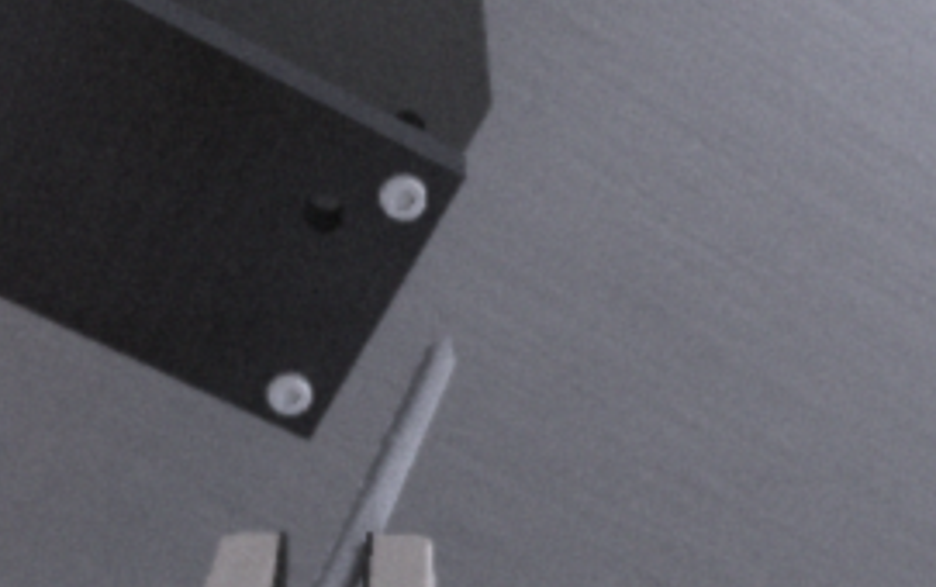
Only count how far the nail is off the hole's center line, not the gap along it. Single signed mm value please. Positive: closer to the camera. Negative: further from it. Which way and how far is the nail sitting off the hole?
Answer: -11.2

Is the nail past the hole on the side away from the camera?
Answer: Yes

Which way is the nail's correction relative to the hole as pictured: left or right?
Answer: Left

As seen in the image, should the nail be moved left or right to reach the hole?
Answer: Left

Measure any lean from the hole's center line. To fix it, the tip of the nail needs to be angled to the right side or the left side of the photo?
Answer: It needs to be angled to the left side.

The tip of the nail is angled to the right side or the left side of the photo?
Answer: It is angled to the right side.

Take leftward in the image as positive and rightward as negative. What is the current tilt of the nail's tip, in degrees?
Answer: -11°
